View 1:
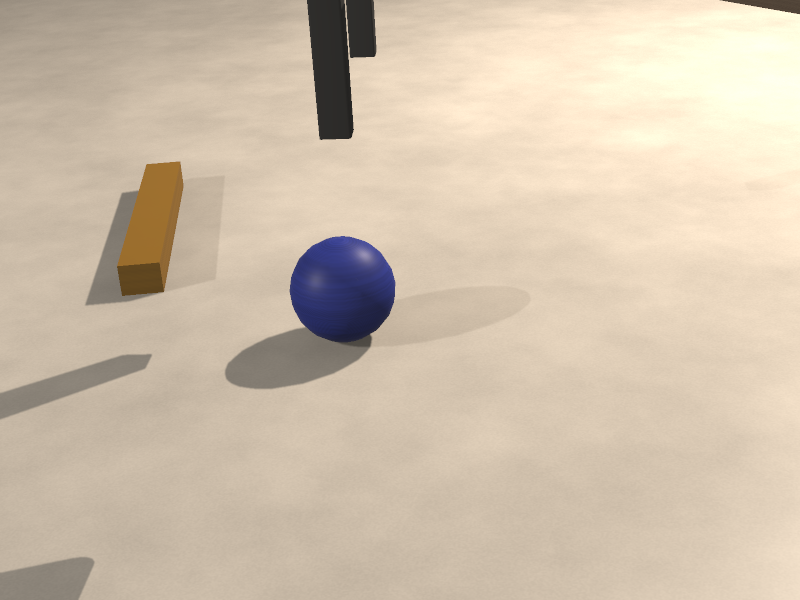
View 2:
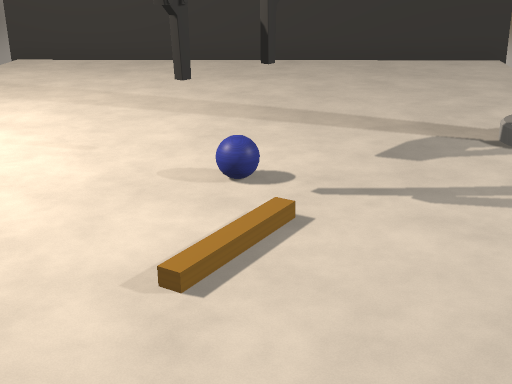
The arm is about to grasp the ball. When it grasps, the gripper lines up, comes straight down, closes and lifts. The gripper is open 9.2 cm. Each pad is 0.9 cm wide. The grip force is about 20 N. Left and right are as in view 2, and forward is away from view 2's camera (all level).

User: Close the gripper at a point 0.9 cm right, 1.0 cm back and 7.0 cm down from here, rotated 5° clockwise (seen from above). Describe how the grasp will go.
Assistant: It's held firmly, and lifts cleanly.
